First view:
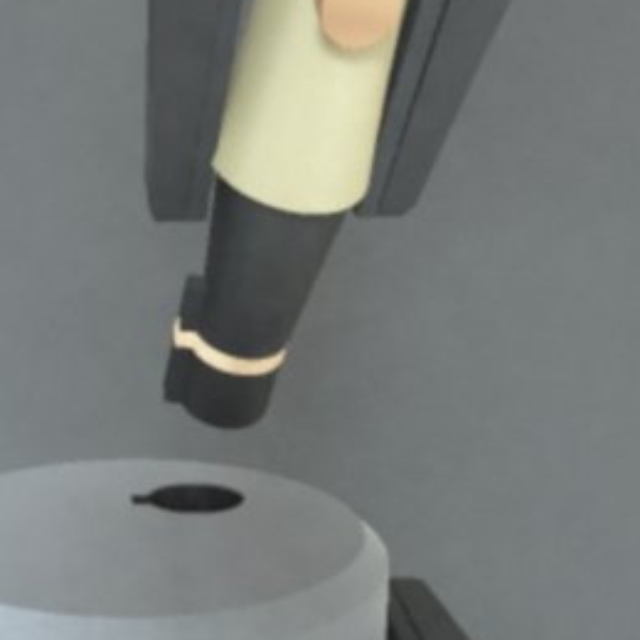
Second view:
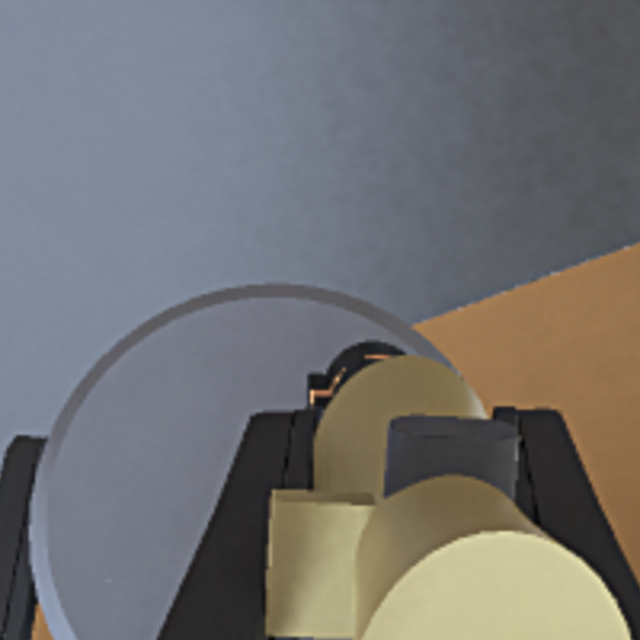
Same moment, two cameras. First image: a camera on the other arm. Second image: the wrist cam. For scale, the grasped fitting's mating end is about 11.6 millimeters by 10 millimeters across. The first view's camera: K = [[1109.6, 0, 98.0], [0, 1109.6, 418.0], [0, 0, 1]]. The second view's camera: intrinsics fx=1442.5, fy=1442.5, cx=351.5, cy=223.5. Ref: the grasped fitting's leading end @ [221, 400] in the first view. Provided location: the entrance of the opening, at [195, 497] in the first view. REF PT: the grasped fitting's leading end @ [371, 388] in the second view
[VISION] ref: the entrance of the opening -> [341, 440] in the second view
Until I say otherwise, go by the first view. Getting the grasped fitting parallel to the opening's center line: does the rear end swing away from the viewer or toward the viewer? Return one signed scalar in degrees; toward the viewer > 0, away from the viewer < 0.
-26
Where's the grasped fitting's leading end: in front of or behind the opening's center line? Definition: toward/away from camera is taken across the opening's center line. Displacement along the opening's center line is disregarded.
Behind
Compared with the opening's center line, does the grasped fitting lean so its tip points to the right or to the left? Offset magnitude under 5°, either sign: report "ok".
Left
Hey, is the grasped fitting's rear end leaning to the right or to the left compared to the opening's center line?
Right
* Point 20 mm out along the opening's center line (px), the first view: [195, 316]
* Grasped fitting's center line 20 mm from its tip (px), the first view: [263, 246]
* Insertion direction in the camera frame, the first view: [0.02, 0.97, 0.24]
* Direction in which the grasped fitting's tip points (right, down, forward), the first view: [-0.13, 0.75, 0.65]
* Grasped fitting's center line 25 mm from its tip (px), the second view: [397, 455]
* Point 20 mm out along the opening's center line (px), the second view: [332, 395]
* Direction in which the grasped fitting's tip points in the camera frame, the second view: [-0.07, -0.12, 0.99]
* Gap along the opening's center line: 10.0 mm
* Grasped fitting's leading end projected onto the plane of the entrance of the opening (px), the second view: [374, 411]
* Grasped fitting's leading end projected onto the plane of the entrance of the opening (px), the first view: [220, 487]
